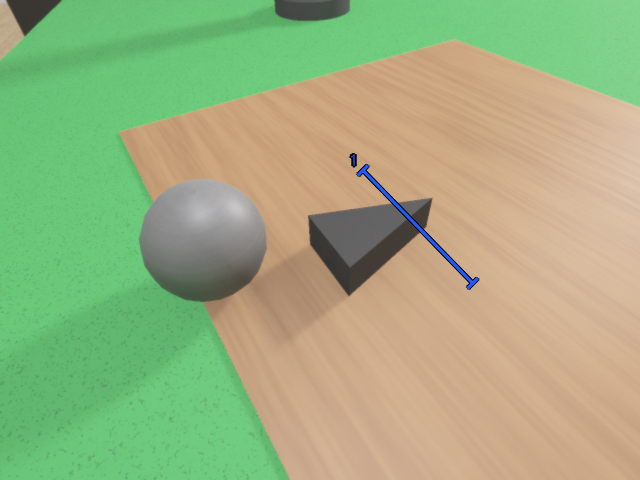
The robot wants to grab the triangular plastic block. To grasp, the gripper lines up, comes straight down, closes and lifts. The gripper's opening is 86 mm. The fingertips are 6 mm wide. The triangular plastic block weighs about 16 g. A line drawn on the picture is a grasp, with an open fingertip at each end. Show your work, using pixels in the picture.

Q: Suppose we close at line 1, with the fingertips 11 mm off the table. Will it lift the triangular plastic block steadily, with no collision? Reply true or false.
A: Open fingertips: (362, 170) and (472, 283)
Way in: clear.
The fingers overlap it by 7 mm from their tips.
Width at the pads: 9 mm
Once gripped, the pads press on it about 20° from head-on.
Weight: about 16 g
Center of mass: (363, 239), 24 mm horizontally from the middle of where it's gripped
The pads can hold that.
Answer: true
